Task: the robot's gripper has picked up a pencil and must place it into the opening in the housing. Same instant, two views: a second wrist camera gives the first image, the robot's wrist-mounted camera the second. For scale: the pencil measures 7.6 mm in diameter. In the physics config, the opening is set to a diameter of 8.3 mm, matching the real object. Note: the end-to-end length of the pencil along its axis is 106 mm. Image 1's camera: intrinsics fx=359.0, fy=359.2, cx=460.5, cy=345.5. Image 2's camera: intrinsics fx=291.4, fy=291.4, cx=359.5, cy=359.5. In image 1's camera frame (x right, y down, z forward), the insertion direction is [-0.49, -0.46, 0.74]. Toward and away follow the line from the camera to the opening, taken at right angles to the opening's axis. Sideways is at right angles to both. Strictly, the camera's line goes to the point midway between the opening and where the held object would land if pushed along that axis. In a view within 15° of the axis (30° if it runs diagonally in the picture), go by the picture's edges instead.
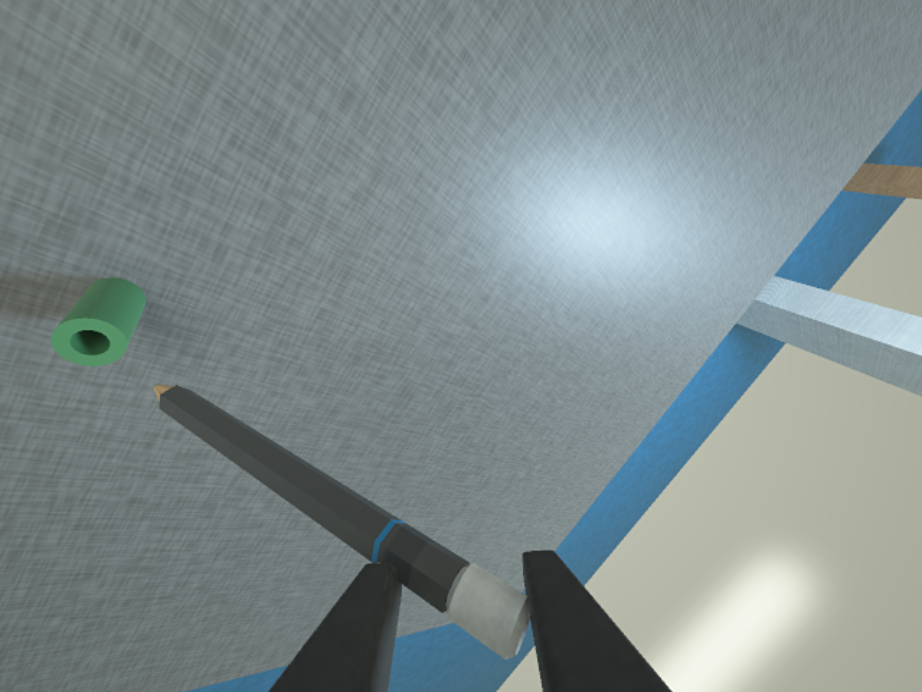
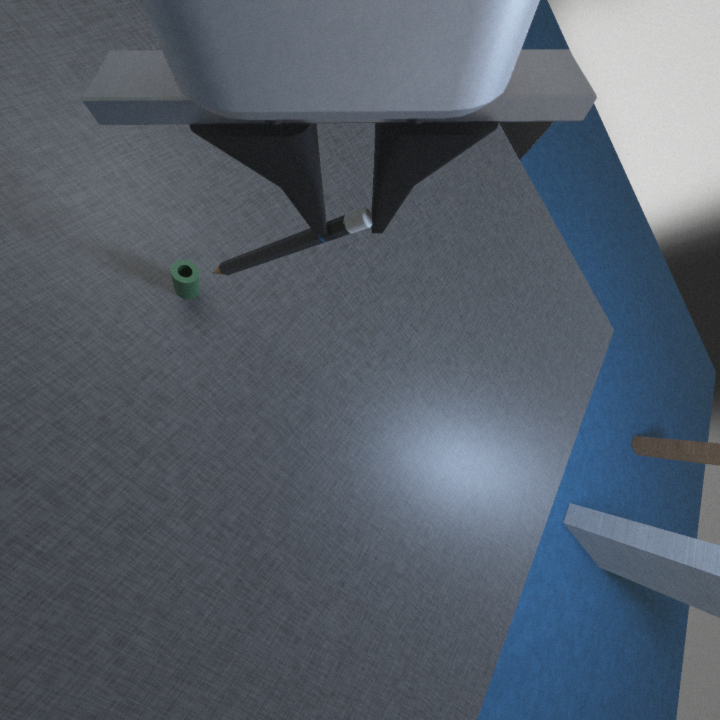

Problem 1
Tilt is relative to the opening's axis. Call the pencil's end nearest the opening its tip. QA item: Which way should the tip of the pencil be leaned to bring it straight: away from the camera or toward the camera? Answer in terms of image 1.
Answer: The tip should be leaned 20° toward the camera.

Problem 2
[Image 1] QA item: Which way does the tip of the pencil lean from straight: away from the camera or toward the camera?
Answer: The tip leans 20° away from the camera.

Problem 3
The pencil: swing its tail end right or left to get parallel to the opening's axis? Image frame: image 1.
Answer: Left

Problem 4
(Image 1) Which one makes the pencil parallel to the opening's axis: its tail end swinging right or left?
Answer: Left

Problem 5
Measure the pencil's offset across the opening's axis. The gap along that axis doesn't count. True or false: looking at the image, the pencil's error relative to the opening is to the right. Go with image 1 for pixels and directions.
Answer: True

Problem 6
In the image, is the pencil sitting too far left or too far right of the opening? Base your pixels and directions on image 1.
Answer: Right
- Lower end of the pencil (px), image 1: [154, 385]
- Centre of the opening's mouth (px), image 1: [90, 342]
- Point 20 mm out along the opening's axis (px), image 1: [68, 379]
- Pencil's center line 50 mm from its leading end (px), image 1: [267, 460]
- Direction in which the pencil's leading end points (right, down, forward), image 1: [-0.85, -0.26, 0.46]
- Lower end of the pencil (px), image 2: [212, 273]
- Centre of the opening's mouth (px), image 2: [185, 271]
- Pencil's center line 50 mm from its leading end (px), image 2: [271, 251]
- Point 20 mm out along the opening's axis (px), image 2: [183, 258]
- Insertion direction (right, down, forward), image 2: [-0.48, 0.11, 0.87]
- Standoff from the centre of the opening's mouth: 23.0 mm
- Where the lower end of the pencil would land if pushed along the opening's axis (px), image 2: [211, 286]
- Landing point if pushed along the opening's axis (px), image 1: [165, 345]
